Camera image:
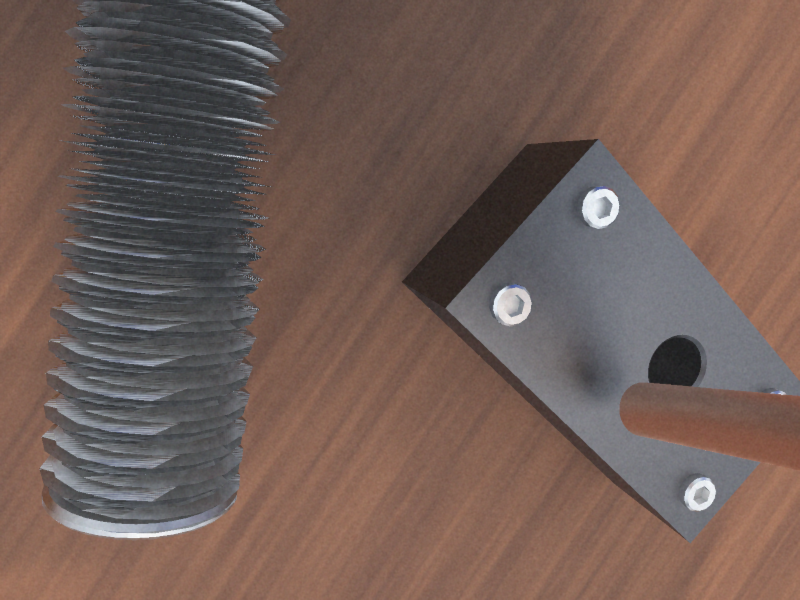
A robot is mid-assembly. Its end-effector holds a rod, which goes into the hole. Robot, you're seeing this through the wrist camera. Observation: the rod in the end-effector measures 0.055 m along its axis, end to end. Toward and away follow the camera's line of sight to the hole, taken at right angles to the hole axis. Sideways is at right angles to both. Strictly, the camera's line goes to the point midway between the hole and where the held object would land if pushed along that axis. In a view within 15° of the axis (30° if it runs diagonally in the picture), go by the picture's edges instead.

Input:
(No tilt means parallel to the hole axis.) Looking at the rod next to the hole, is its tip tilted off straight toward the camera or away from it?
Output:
Its tip is tilted off away from the camera.
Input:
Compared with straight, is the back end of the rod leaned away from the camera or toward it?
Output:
Toward the camera
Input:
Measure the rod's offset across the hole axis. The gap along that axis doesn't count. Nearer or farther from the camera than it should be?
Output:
nearer
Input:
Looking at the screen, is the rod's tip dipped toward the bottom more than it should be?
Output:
Yes
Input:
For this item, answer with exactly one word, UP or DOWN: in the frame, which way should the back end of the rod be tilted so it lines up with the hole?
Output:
DOWN
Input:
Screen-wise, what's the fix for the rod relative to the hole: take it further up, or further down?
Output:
Take it further up on the screen.
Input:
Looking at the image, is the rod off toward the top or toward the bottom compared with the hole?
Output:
It's off toward the bottom of the image.
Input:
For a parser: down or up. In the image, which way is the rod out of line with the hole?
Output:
down
